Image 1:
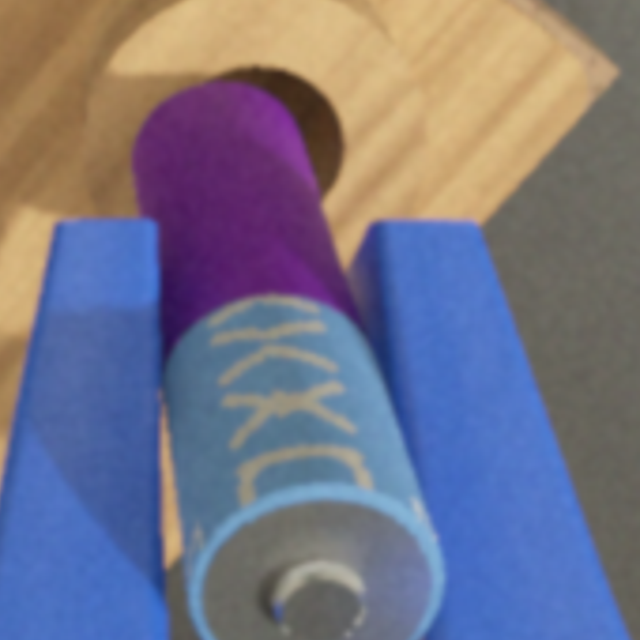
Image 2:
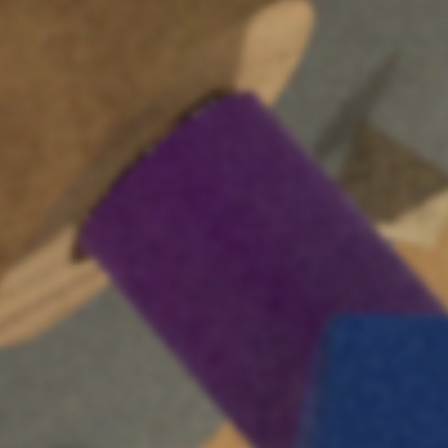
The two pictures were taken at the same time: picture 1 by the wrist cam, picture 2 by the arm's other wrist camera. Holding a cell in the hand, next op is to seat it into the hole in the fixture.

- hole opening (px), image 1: (255, 149)
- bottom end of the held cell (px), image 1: (216, 156)
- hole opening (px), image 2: (155, 174)
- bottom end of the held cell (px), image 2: (165, 165)
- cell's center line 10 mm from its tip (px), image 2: (271, 287)
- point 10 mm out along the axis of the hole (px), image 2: (269, 282)
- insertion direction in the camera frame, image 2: [-0.72, -0.65, 0.25]
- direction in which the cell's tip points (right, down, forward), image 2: [-0.65, -0.72, 0.25]
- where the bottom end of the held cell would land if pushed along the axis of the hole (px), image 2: (156, 156)
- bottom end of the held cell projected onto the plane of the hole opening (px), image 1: (215, 152)
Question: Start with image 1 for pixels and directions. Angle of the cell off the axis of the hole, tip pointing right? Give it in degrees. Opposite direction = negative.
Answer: -1
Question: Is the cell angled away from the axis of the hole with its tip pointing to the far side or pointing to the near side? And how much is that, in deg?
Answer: near side, 6 degrees
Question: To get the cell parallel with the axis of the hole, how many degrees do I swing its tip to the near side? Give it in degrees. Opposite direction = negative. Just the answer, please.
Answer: -6
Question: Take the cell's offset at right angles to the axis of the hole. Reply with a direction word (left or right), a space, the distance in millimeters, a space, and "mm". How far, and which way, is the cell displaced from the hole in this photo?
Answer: left 3.3 mm
